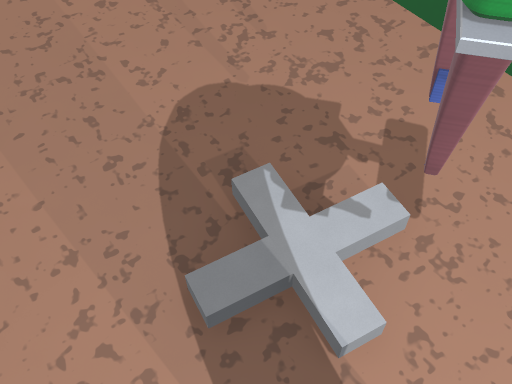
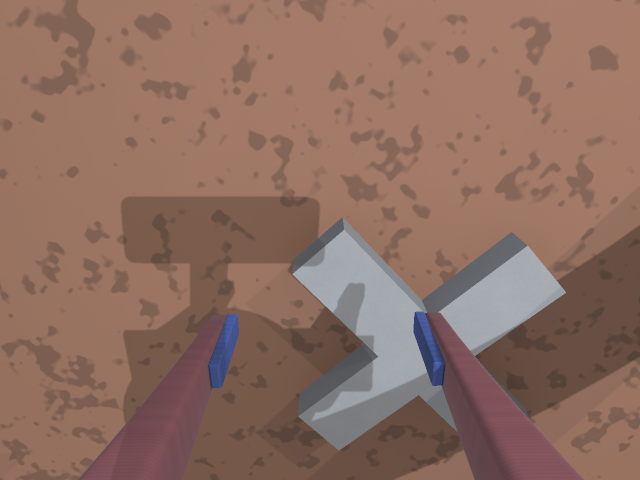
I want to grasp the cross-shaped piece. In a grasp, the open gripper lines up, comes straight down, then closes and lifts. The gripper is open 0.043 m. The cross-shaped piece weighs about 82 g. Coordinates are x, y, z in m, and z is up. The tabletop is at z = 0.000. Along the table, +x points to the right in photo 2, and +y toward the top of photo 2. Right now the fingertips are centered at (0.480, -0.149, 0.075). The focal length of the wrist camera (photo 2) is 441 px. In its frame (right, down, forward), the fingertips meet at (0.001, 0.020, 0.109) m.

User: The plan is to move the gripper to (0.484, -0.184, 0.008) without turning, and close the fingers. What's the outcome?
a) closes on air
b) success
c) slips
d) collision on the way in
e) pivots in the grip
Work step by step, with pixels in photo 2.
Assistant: Open fingertips: (284, 309) and (387, 308)
Their height above the table: 0.008 m
Way in: a finger hits the cross-shaped piece at (395, 311).
Answer: d
